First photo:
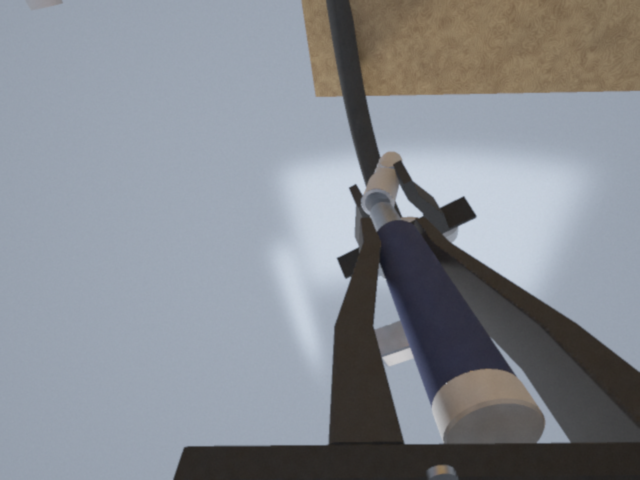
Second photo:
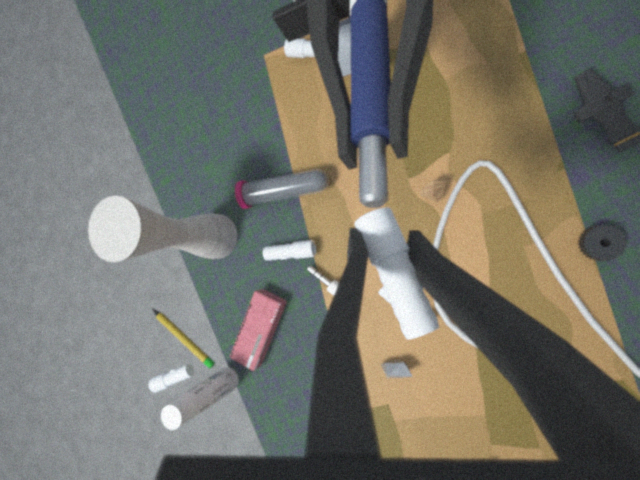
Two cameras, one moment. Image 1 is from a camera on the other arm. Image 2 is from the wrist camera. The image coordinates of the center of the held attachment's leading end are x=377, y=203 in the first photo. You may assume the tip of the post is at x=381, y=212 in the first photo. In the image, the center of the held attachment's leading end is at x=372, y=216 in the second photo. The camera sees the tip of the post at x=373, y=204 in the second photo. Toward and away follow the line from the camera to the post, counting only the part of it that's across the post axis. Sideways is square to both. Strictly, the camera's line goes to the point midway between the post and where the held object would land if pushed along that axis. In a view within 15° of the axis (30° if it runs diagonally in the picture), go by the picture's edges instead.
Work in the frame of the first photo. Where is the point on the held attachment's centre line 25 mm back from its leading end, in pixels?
x=384, y=182
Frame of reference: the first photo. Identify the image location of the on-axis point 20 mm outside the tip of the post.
x=375, y=199
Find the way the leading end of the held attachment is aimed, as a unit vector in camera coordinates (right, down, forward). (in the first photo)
[-0.30, 0.59, -0.75]
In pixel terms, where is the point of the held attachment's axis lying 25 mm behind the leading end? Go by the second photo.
x=394, y=267
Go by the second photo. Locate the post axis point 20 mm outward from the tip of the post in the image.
x=375, y=247
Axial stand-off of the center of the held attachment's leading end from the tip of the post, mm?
4.5 mm
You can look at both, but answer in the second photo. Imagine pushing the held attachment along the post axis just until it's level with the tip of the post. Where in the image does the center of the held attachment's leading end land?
x=372, y=207
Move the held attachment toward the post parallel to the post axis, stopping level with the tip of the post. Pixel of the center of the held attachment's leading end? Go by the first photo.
x=379, y=206
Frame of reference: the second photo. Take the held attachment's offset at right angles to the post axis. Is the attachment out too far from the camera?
Yes
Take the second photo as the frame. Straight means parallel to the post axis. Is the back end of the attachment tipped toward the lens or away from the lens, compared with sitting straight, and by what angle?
Away from the lens, 5.5°
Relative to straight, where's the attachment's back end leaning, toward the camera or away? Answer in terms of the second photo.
It's leaning away from the camera.
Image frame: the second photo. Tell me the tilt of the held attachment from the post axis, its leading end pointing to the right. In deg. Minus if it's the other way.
-20.8
